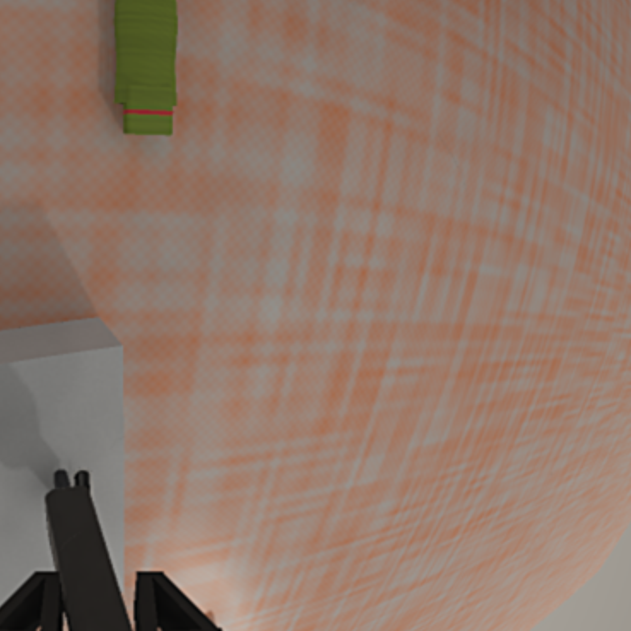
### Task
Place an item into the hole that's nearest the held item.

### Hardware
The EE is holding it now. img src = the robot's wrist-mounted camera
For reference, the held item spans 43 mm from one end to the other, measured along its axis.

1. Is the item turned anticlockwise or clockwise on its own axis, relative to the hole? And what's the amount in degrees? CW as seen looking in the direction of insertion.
1 degree clockwise

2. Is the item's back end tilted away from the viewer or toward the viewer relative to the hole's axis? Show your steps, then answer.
If it were straight, the item would be seen about 40° from end-on
It's seen about 44° from end-on
Its back end leans 44 - 40 = 4° away from the viewer, so its tip points toward the viewer
So: Away

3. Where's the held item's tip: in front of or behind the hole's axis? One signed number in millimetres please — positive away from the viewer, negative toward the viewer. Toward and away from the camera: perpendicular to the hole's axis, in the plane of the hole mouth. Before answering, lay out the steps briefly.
Tip at (61, 485), hole at (82, 488)
Gap along the axis ≈ 0.8 mm
Pushed straight in, it lands at (60, 482)
Its miss has a component of 13.7 px toward the viewer
Scale that way ≈ 4.11 px/mm
Offset = 13.7 / 4.11 = 3.3 mm
So: -3.3

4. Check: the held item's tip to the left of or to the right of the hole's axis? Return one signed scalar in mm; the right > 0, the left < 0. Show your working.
Tip at (61, 485), hole at (82, 488)
Gap along the axis ≈ 0.8 mm
Pushed straight in, it lands at (60, 482)
Its miss has a component of 18.7 px to the left
Scale that way ≈ 5.39 px/mm
Offset = 18.7 / 5.39 = 3.5 mm
So: -3.5

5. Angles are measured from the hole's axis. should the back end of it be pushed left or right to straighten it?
right

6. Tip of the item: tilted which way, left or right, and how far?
4° to the right
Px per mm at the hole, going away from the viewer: 4.0
